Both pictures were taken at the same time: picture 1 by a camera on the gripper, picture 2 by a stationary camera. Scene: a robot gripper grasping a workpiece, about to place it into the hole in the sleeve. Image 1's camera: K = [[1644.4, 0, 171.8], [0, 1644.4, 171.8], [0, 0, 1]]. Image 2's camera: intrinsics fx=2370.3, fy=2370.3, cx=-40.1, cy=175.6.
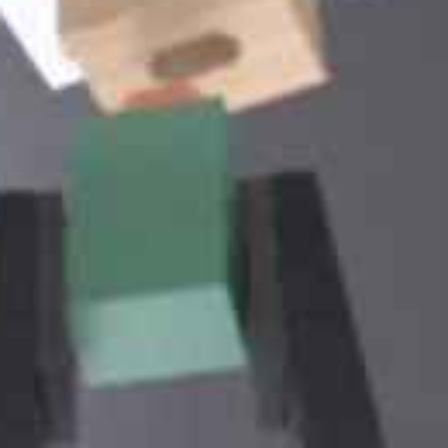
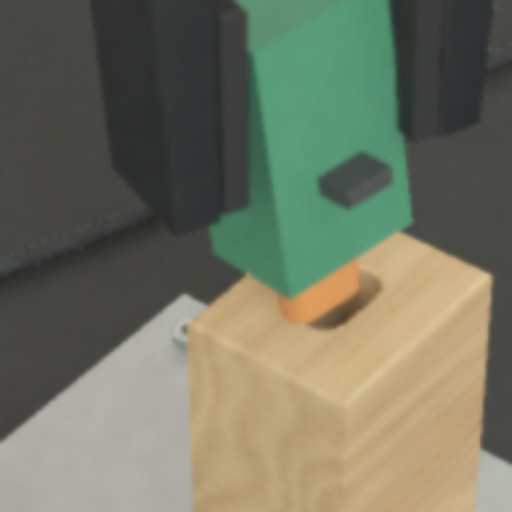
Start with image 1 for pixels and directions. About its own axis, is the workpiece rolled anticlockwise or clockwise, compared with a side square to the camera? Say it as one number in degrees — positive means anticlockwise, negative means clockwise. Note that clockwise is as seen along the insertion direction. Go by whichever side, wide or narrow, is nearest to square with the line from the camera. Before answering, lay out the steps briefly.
Across its leading end, its midline runs from (122, 106) to (202, 93)
Square to the camera, that would run from (121, 98) to (203, 101)
So it's rolled about 14° anticlockwise
Answer: 14
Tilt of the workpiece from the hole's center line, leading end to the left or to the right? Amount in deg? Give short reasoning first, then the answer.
Leading end at (162, 100)
20 mm back along its center line: (157, 251)
If it were straight, that would be at (176, 267)
The difference has a component of 16.9 px to the left
At about 11.93 px/mm, that's 16.9 / 11.93 = 1.4 mm
Its tail end leans asin(1.4 / 20) = 4° that way, so its leading end points to the right
Answer: Right, 4°
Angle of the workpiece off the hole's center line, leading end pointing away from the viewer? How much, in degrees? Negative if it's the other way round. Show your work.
Leading end at (162, 100)
20 mm back along its center line: (157, 251)
If it were straight, that would be at (176, 267)
The difference has a component of 15.9 px toward the viewer
At about 7.6 px/mm, that's 15.9 / 7.6 = 2.1 mm
Its tail end leans asin(2.1 / 20) = 6° that way, so its leading end points away from the viewer
Answer: 6
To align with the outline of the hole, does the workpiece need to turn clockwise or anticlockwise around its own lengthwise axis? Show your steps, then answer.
Across its leading end, its midline runs from (122, 106) to (202, 93)
Matched to the hole, that would run from (125, 112) to (200, 88)
So it's rolled about 11° clockwise
Answer: Anticlockwise
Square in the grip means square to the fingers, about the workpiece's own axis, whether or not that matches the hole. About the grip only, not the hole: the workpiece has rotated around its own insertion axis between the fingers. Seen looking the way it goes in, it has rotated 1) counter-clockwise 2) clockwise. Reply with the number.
1
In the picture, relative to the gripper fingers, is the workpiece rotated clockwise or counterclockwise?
It's rotated counterclockwise.
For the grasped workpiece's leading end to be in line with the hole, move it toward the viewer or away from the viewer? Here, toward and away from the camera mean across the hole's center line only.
Toward
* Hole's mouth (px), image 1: (195, 60)
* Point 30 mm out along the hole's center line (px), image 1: (221, 317)
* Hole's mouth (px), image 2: (340, 296)
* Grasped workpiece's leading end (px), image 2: (321, 299)
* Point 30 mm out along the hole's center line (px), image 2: (345, 1)
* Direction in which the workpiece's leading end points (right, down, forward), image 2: [0.19, 0.81, 0.56]
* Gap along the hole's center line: 2.8 mm
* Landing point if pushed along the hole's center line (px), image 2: (320, 324)
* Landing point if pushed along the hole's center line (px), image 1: (161, 79)
